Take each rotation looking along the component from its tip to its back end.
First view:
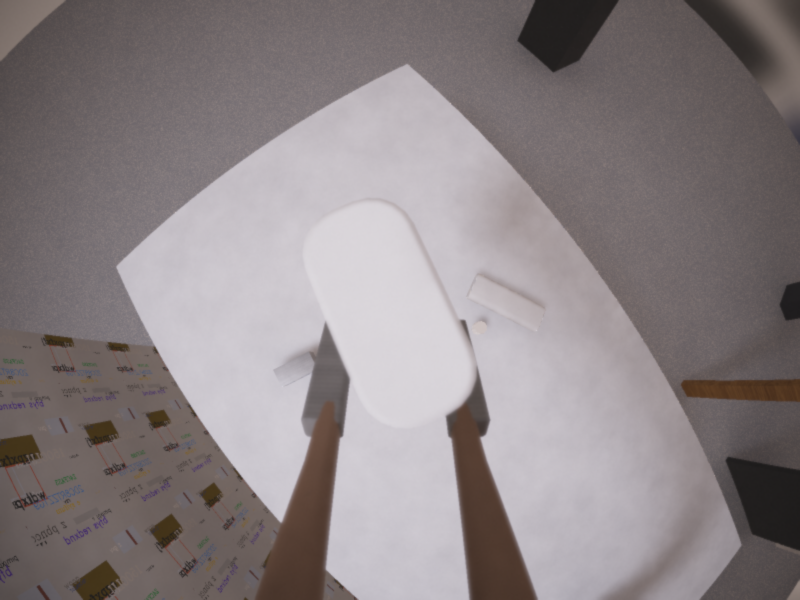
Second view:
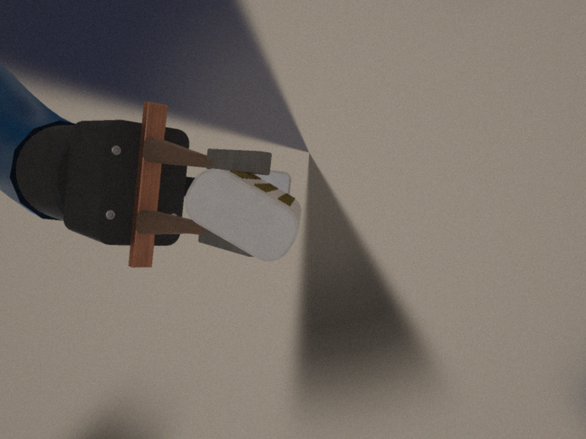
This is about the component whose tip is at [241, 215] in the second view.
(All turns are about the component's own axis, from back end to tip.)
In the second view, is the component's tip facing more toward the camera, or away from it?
toward

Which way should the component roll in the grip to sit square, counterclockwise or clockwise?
counterclockwise

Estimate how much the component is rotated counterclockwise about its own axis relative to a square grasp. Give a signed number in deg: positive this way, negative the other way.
-24
